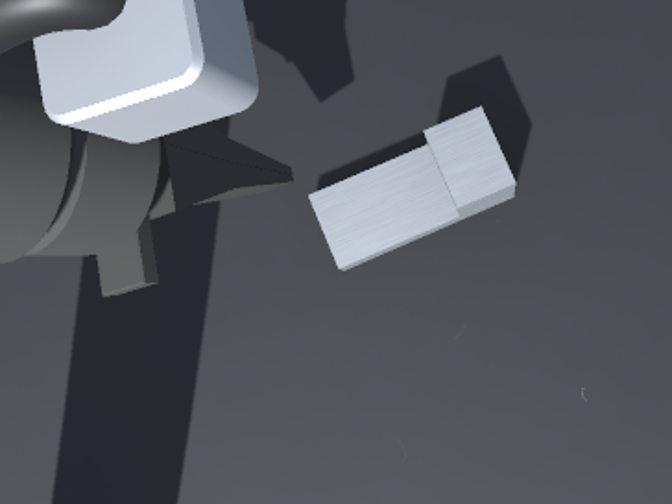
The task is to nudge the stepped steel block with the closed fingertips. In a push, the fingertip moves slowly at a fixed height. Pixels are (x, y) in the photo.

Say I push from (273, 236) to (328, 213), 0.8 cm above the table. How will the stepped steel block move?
It slides along with almost no turn.
